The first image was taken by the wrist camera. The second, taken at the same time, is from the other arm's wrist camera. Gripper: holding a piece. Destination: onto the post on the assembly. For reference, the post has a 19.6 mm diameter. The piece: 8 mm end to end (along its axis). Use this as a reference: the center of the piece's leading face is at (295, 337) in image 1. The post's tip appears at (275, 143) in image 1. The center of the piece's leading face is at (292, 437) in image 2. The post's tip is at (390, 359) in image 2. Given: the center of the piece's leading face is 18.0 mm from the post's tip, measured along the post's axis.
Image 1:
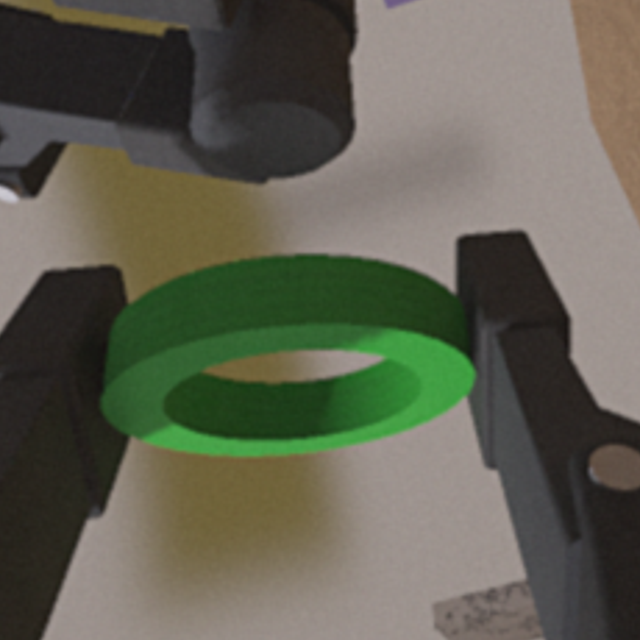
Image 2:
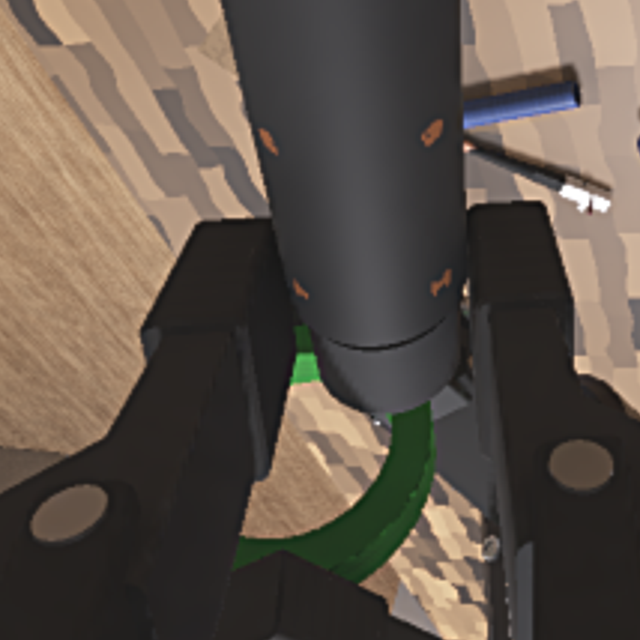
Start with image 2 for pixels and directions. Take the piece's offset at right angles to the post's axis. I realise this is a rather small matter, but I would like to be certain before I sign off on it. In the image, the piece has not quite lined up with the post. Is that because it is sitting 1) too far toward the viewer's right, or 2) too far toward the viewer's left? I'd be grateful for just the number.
2

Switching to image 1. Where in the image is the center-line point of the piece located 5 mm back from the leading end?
(296, 376)

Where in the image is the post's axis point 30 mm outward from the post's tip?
(274, 392)

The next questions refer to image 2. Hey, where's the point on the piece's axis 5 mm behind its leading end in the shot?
(298, 454)

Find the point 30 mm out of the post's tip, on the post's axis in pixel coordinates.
(405, 472)

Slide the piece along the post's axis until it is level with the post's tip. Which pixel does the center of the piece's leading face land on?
(272, 365)

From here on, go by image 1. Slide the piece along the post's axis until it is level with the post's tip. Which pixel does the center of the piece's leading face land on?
(293, 212)
